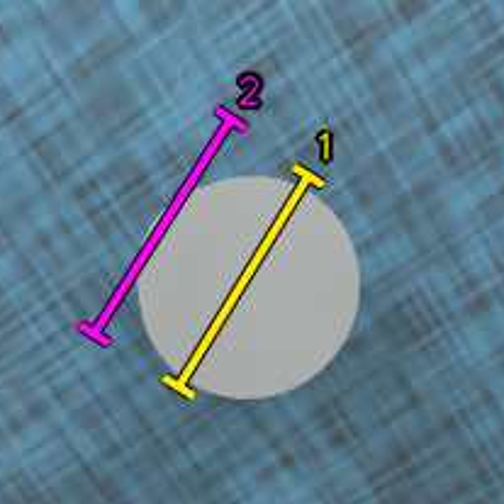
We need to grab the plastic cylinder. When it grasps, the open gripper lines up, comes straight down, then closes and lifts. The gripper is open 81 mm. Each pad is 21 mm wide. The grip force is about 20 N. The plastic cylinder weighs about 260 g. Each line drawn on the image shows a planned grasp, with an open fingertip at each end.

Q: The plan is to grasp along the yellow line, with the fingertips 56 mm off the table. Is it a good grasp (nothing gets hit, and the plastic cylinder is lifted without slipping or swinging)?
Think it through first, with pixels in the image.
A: Open fingertips: (178, 386) and (308, 176)
Way in: clear.
The fingers overlap it by 25 mm from their tips.
Width at the pads: 67 mm
Once gripped, the pads press on it head-on.
Weight: about 260 g
Center of mass: (234, 281), 1 mm horizontally from the middle of where it's gripped
The pads can hold that.
Answer: Yes.
